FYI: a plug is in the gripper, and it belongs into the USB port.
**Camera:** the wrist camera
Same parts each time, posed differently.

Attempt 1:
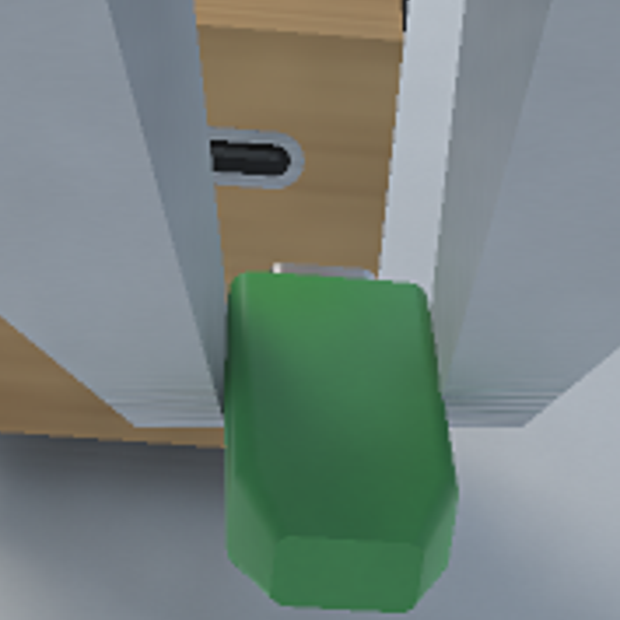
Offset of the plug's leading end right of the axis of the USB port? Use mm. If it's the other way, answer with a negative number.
7
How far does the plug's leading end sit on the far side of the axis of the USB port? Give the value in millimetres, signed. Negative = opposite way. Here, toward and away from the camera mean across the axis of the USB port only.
2
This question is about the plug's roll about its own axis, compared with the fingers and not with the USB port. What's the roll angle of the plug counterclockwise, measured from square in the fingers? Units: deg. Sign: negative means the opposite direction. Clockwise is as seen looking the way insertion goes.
-5.8

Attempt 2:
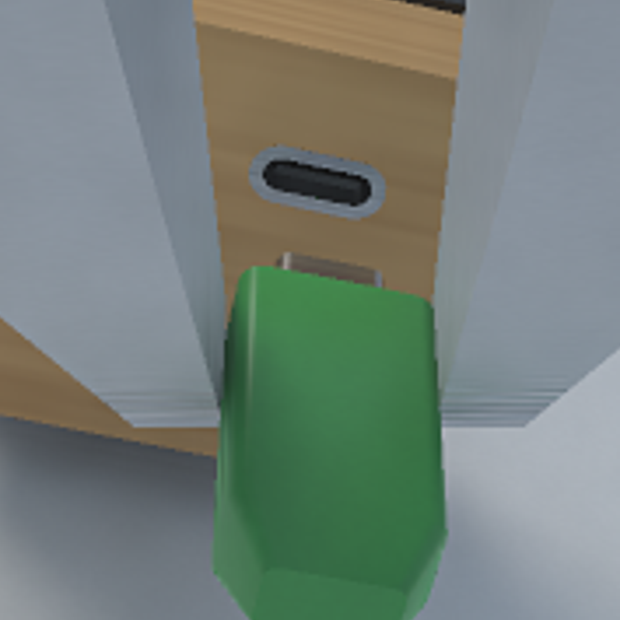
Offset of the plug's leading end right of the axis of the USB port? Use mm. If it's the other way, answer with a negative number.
1
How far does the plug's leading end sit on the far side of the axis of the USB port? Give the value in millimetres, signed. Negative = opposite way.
3
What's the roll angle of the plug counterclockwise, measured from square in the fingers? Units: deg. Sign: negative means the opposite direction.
-12.7

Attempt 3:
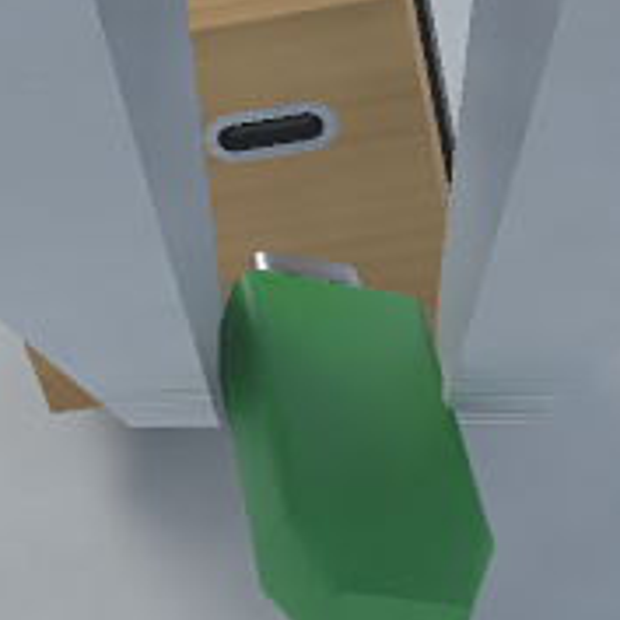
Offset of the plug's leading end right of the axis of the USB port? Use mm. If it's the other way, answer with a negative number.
2
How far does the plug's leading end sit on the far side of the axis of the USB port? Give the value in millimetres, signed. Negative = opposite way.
0
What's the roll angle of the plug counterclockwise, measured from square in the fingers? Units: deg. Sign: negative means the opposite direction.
-17.5

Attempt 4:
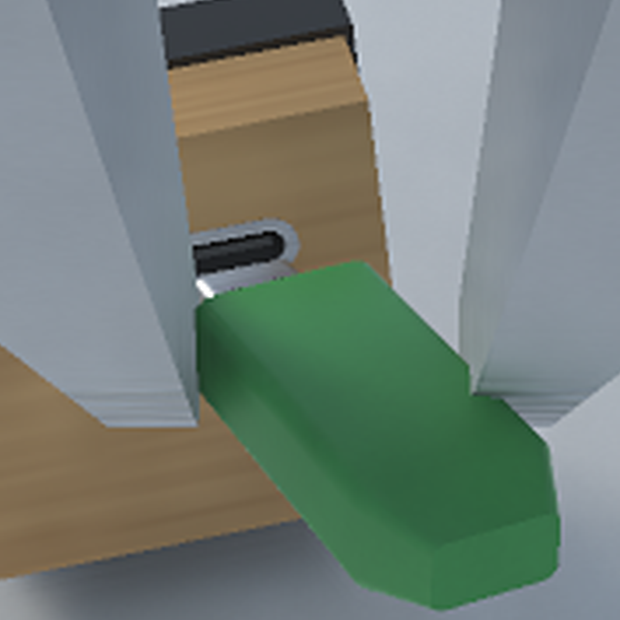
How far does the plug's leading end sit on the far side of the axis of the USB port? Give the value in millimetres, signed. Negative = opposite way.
-4
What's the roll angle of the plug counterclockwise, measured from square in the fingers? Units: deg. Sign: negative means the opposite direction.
0.5

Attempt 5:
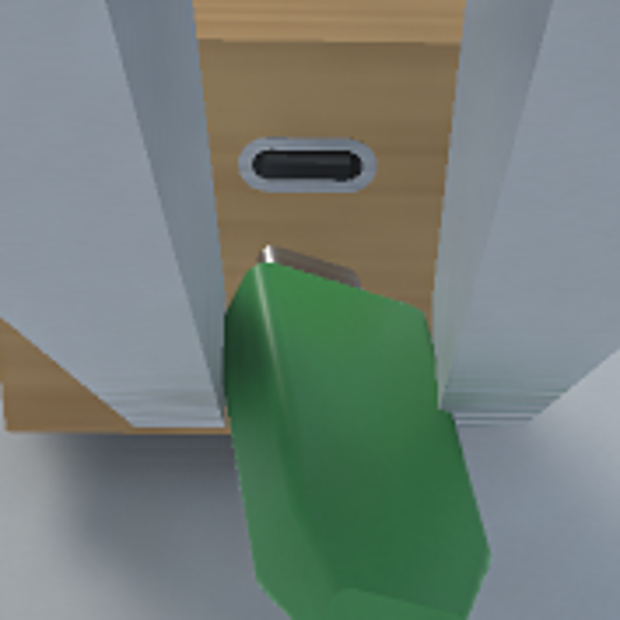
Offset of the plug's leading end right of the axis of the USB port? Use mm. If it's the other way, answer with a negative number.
0
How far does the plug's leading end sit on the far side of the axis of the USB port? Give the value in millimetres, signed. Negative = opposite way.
2
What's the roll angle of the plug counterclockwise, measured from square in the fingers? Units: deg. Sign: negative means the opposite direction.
-24.9
